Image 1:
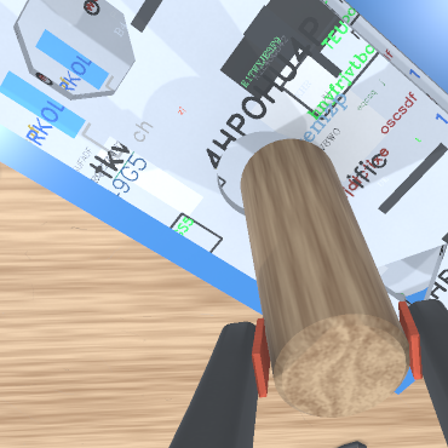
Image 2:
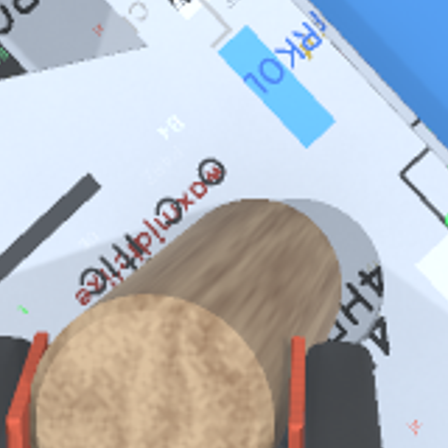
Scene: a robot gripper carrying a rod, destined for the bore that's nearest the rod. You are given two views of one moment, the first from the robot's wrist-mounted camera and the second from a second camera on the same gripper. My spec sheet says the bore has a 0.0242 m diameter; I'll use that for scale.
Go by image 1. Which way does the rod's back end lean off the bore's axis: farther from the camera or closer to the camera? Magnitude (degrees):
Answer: 1° farther
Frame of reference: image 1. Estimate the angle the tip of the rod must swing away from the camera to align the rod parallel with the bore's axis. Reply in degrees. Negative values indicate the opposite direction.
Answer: 1
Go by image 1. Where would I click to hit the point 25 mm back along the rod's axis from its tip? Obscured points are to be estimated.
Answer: [303, 235]
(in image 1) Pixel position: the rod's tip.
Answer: [288, 182]
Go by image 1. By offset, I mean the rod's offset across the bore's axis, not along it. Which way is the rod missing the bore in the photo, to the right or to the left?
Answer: It's missing it to the right.
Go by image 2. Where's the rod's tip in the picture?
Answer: [257, 283]
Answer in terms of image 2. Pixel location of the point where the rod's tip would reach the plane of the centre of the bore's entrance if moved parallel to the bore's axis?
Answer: [258, 278]
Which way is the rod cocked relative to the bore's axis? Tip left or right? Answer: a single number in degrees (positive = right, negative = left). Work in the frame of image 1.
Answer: -5
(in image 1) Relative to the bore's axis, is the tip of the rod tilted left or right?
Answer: left
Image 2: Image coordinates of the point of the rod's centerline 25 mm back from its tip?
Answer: [226, 322]
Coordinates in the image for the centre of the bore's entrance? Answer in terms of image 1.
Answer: [265, 177]
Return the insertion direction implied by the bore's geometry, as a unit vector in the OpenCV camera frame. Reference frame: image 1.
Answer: [-0.08, -0.61, 0.78]
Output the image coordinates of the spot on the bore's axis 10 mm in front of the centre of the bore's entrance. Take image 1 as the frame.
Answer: [266, 196]
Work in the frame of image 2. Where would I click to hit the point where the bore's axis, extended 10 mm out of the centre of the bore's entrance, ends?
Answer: [294, 301]
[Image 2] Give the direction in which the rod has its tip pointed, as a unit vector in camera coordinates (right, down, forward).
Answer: [0.12, 0.02, 0.99]
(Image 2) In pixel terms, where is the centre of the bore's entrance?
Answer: [297, 284]
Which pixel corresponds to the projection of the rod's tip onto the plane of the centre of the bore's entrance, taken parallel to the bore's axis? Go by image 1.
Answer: [287, 177]
